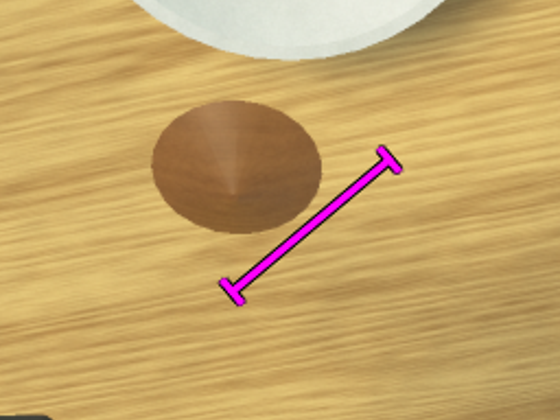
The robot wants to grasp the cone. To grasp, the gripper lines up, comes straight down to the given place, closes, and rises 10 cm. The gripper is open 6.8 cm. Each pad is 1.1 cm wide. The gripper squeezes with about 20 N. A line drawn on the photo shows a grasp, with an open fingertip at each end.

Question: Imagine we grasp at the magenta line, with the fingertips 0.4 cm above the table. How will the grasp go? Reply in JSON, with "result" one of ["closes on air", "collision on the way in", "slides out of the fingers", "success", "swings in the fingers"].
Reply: {"result": "closes on air"}
